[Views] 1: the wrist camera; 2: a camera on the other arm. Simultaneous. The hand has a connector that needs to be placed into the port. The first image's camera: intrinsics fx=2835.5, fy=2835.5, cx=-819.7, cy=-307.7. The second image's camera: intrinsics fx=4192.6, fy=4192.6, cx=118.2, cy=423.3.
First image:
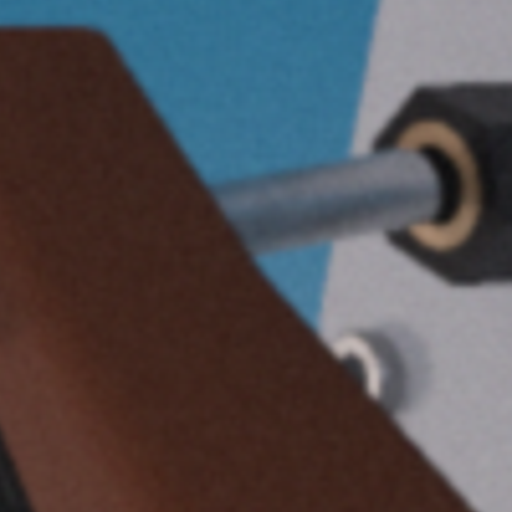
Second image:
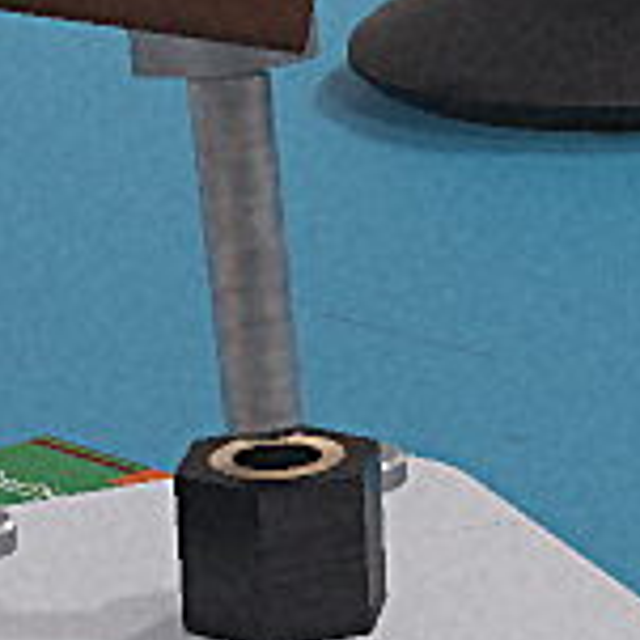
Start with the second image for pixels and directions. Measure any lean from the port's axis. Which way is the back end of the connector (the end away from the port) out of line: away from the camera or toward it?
Away from the camera
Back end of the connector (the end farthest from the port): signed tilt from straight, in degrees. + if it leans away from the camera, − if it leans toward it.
6°
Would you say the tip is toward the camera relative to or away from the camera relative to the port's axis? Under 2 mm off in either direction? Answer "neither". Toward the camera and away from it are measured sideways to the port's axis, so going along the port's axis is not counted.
neither
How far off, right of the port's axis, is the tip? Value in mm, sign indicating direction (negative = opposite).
-0.4
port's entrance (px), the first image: (434, 184)
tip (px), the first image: (422, 184)
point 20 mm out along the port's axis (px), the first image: (102, 201)
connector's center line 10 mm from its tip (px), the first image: (256, 215)
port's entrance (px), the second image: (277, 457)
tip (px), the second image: (267, 435)
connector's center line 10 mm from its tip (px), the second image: (244, 230)
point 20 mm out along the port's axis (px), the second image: (253, 50)
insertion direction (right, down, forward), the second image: [0.07, 0.95, 0.30]
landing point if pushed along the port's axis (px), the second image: (269, 460)
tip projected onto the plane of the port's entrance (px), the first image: (442, 183)
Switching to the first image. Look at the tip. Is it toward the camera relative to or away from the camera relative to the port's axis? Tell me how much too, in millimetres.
0.6 mm toward
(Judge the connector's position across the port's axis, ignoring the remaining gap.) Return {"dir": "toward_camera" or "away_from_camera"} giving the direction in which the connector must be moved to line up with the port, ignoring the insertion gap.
{"dir": "away_from_camera"}
